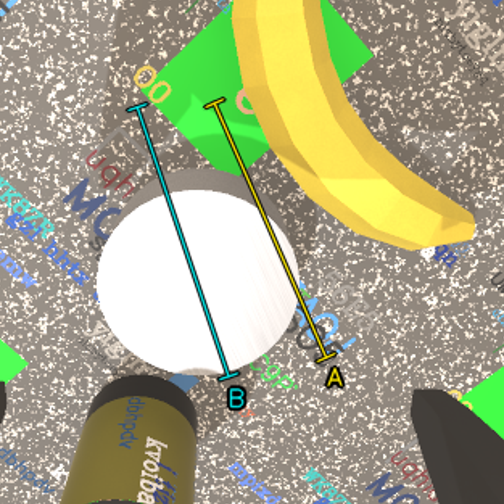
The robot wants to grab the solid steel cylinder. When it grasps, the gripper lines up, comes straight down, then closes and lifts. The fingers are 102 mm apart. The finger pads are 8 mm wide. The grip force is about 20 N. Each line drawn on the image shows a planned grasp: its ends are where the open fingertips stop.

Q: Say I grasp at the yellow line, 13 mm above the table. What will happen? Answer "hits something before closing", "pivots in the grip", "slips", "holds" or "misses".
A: slips
